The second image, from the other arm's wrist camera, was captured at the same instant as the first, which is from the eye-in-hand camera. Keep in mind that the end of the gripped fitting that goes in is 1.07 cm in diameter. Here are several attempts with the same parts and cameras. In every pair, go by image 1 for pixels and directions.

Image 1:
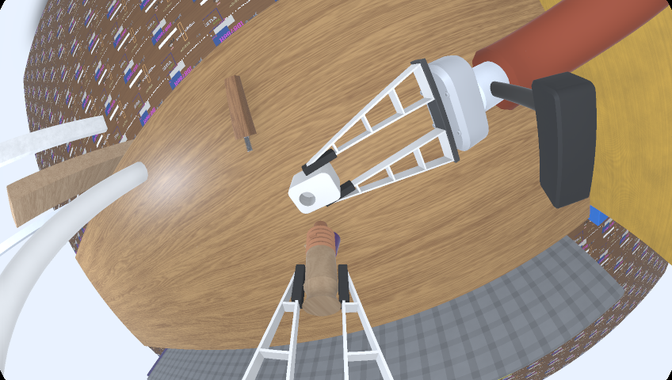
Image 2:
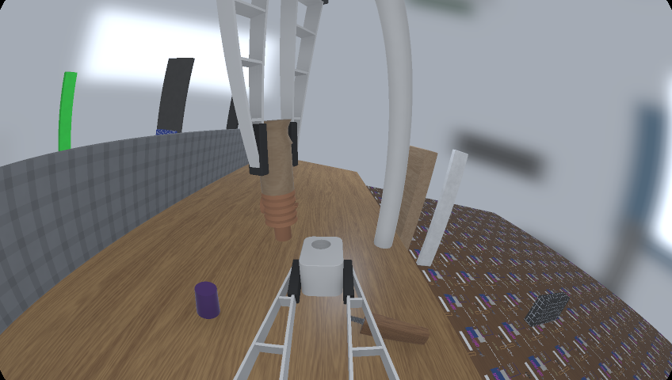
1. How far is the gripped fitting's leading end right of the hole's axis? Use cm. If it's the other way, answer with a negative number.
1.2

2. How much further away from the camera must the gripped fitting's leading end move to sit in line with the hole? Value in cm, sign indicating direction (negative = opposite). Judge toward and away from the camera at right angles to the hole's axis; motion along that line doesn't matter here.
-2.1

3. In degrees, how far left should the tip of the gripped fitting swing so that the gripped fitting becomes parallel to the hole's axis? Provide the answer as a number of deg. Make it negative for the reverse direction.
-3
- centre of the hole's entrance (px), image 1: (307, 199)
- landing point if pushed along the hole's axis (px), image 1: (320, 223)

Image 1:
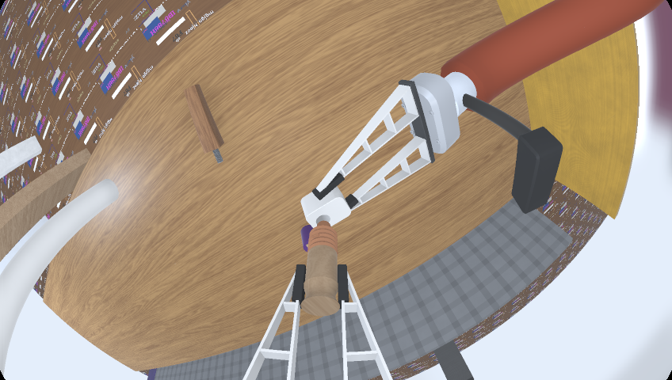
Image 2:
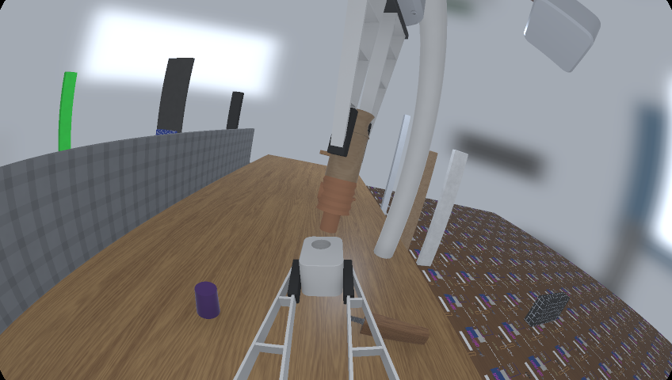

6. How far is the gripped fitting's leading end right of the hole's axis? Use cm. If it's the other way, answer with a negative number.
-0.1

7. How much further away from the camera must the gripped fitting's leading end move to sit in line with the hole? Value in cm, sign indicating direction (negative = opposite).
0.4

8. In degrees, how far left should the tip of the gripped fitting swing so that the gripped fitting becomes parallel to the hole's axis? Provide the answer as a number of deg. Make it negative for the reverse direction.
14
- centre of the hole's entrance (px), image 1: (323, 220)
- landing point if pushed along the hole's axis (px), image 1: (320, 217)

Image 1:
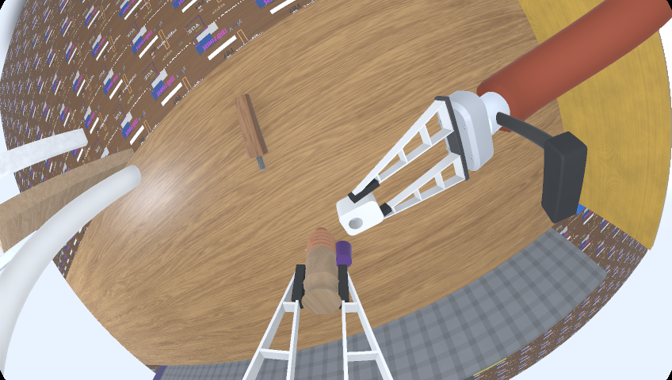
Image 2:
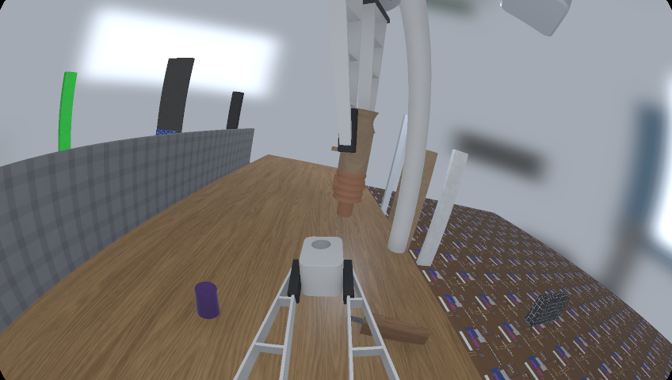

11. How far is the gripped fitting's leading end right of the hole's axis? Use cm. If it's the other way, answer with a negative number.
-2.9

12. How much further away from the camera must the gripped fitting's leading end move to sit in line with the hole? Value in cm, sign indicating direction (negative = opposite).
0.6

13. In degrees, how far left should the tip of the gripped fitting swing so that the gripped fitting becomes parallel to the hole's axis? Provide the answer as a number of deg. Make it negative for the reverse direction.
2
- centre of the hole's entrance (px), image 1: (355, 223)
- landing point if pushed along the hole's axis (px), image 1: (320, 225)

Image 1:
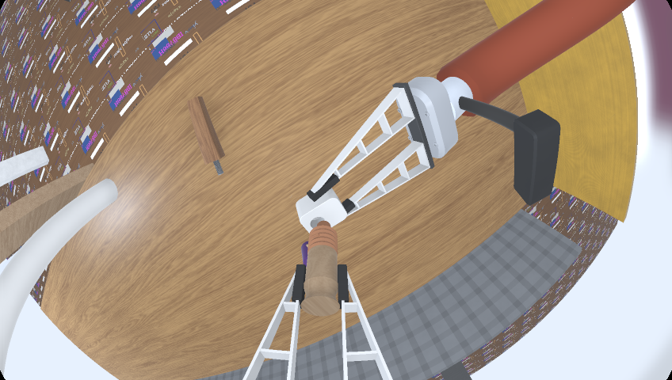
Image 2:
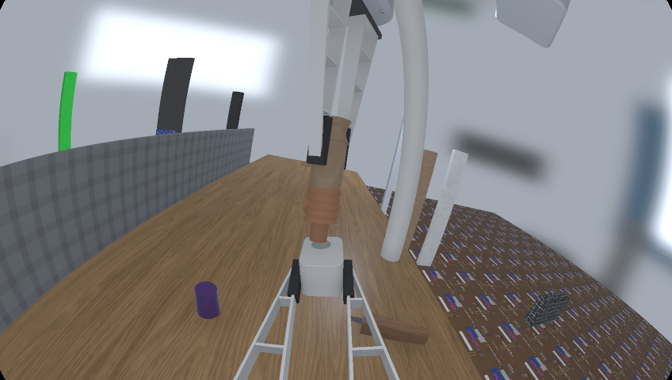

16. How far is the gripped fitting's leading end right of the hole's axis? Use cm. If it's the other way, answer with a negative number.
0.4

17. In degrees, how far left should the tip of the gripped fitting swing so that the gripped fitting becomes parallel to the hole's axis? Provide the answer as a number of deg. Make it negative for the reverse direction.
15
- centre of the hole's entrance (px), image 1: (317, 223)
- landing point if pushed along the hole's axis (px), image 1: (322, 222)

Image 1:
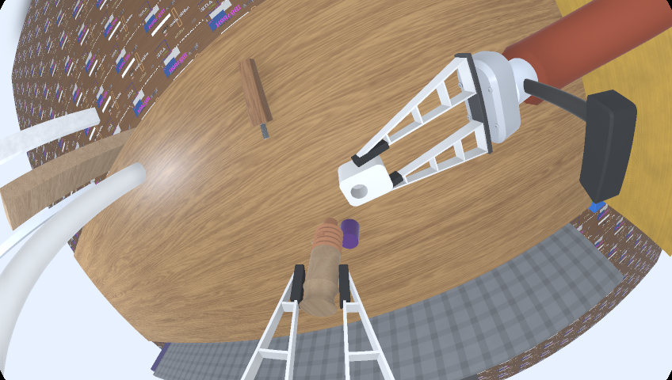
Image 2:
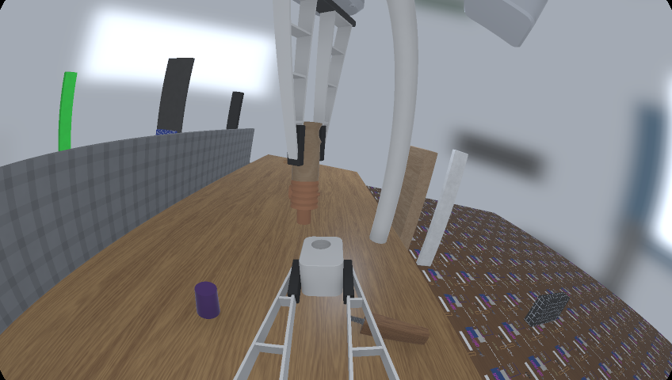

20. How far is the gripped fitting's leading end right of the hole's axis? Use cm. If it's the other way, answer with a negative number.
-2.3

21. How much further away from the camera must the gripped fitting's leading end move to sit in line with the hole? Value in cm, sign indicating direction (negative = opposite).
-2.5

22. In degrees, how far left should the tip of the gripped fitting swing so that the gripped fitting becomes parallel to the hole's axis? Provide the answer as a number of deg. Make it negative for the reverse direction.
7
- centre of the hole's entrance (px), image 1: (359, 191)
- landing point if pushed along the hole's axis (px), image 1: (330, 222)

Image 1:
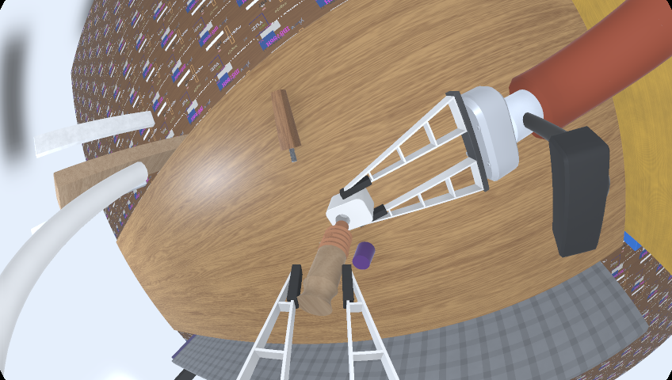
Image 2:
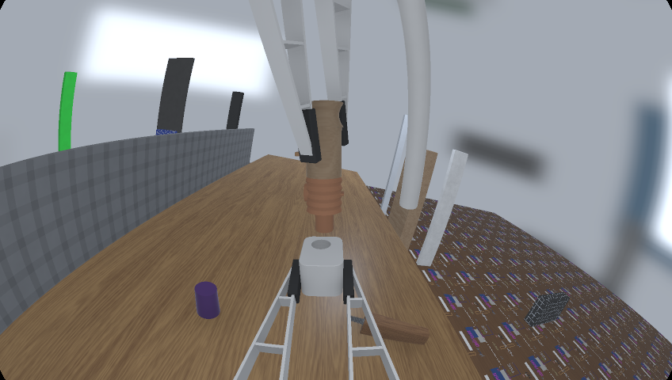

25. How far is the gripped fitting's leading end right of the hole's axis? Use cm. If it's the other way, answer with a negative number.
0.1

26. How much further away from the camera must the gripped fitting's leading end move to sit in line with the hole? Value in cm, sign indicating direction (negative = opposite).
0.4

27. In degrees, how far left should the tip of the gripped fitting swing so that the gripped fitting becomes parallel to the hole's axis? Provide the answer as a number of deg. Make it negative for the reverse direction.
3
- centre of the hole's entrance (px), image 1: (342, 220)
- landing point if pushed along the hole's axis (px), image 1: (344, 216)
